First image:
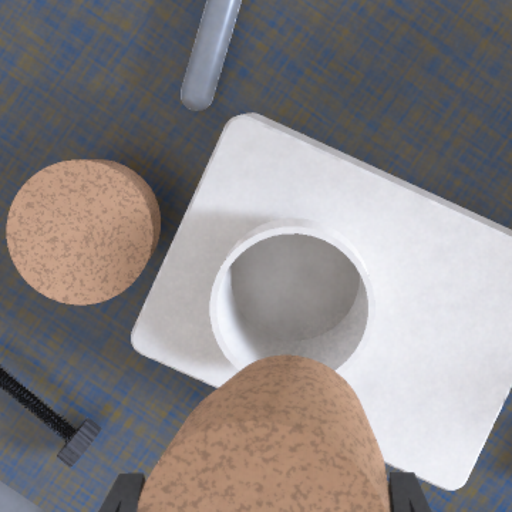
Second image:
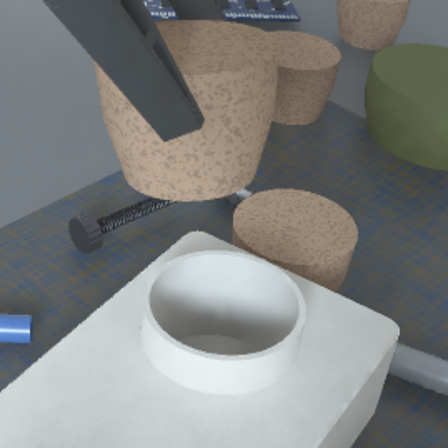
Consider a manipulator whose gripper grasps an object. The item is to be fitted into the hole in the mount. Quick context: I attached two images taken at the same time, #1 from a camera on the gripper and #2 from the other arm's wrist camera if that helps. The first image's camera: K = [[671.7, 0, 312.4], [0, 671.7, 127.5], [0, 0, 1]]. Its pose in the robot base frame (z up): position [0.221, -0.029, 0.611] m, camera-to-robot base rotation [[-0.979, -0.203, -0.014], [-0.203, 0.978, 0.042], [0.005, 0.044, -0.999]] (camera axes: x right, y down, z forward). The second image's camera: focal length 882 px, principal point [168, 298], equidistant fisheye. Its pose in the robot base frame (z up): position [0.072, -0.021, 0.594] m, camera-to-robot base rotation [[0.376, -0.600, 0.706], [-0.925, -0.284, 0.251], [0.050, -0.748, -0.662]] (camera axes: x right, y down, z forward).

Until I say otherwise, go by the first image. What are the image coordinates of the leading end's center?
[290, 425]
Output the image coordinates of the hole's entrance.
[292, 308]
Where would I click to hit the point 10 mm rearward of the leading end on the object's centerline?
[281, 462]
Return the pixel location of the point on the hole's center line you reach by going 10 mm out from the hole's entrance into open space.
[291, 323]
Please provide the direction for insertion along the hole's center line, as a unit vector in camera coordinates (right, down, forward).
[-0.01, -0.04, 1.00]
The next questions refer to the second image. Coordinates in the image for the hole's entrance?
[224, 301]
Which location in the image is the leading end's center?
[190, 171]
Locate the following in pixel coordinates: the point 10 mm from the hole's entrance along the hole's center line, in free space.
[228, 267]
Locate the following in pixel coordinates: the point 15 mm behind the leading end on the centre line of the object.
[188, 101]
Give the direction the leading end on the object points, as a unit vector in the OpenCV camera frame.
[0.04, 0.83, 0.55]
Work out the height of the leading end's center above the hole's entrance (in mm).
33.4
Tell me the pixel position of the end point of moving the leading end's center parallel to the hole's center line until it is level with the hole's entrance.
[180, 296]
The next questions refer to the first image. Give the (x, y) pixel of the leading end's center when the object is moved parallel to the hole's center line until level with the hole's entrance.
[294, 352]
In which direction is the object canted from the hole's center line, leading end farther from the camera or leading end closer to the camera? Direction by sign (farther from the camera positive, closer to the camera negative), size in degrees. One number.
-7
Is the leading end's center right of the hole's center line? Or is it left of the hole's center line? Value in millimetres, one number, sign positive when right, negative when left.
1.2
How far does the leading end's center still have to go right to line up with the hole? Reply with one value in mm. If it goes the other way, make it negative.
-1.2
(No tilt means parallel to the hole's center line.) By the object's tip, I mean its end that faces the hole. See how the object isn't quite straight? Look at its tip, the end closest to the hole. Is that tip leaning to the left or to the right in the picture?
Right
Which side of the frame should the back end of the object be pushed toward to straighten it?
Right
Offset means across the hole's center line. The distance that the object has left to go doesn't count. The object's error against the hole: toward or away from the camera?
Away
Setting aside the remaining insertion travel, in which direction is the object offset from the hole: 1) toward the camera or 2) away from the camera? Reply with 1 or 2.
2
